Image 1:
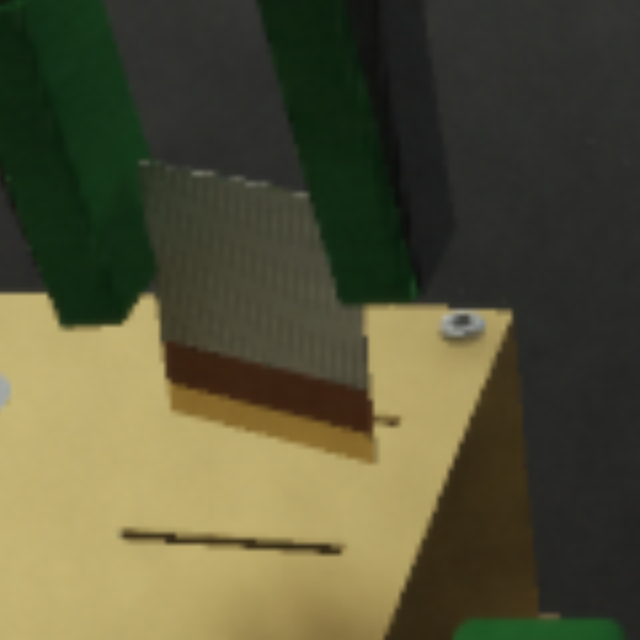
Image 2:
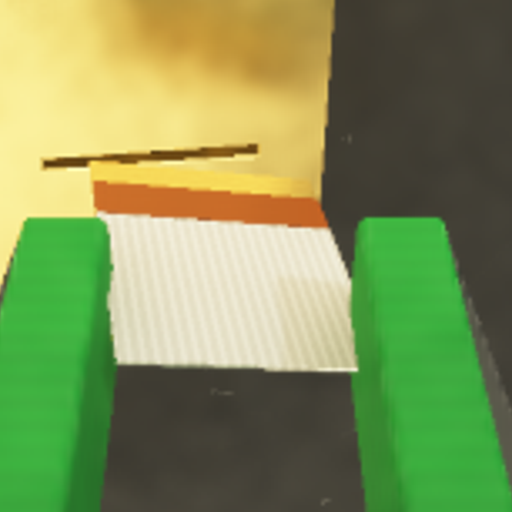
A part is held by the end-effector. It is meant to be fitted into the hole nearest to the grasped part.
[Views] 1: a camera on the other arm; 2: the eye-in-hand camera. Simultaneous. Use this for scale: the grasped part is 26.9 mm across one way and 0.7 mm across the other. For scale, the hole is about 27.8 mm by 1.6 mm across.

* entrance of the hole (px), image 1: (228, 540)
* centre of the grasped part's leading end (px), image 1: (271, 435)
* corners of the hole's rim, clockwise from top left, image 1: (121, 529), (343, 544), (339, 553), (117, 537)
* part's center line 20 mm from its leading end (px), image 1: (255, 286)
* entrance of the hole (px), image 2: (151, 158)
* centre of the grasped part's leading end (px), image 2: (202, 172)
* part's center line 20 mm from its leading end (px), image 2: (232, 279)
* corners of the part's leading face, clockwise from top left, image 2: (93, 161), (305, 179), (304, 184), (93, 165)
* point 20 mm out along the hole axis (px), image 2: (163, 255)
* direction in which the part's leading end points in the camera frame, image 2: [-0.18, -0.66, 0.73]
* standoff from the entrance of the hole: 11.6 mm
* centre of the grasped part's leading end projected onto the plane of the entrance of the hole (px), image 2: (193, 120)
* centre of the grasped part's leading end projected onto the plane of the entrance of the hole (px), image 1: (286, 515)
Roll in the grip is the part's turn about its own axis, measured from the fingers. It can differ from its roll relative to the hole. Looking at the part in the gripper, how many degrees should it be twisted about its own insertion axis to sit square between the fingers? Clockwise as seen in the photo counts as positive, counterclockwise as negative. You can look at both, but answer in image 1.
-12.6°
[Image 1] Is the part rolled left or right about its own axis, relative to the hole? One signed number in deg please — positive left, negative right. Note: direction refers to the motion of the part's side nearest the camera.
12.6
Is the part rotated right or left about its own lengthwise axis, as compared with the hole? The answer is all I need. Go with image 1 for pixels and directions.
left
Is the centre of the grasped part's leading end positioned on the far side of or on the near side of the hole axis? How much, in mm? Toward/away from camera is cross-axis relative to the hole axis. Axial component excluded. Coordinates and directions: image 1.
2.4 mm to the far side
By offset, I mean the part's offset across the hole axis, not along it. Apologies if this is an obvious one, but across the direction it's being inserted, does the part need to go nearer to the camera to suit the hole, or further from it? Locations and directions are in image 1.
nearer
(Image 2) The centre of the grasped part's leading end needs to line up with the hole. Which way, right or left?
left
